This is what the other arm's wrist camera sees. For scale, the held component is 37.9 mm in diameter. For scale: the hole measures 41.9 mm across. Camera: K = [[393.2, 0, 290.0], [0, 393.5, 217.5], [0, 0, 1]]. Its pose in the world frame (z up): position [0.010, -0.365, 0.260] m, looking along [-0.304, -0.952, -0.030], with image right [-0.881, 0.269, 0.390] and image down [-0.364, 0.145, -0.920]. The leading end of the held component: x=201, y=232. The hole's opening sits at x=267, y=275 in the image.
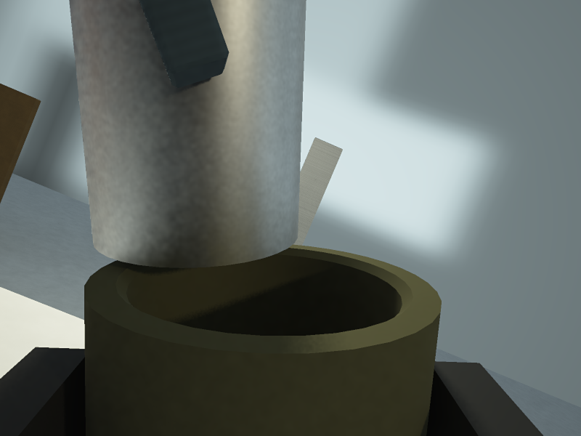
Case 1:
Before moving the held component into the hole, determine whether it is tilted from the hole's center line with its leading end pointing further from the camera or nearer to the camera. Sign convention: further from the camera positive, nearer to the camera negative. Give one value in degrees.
6
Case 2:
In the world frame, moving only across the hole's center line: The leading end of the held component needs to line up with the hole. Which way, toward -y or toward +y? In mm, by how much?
+y, 17.8 mm
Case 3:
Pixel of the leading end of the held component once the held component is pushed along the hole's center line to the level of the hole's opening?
x=200, y=250
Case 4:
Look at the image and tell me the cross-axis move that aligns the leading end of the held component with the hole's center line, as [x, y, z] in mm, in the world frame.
[-9.0, 17.8, 3.4]
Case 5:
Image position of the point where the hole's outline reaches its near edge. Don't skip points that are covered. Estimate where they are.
x=283, y=330
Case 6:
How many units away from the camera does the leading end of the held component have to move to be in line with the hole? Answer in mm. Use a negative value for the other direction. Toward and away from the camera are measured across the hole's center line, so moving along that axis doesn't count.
-16.4
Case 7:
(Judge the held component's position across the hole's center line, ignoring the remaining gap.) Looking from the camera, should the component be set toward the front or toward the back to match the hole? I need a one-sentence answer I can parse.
It should be set toward the front.
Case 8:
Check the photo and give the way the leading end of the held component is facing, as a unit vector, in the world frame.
[-0.40, -0.10, -0.91]
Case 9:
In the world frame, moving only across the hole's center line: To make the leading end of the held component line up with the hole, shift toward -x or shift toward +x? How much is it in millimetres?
-x, 9.0 mm
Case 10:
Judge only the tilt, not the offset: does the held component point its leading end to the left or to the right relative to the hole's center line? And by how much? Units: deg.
Right, 3°
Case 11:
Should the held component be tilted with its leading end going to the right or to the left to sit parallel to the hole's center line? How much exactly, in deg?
Left, 3°
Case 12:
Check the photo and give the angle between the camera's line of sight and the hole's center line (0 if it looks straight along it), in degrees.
74°
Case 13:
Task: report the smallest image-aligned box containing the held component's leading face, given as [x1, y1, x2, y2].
[93, 209, 297, 267]
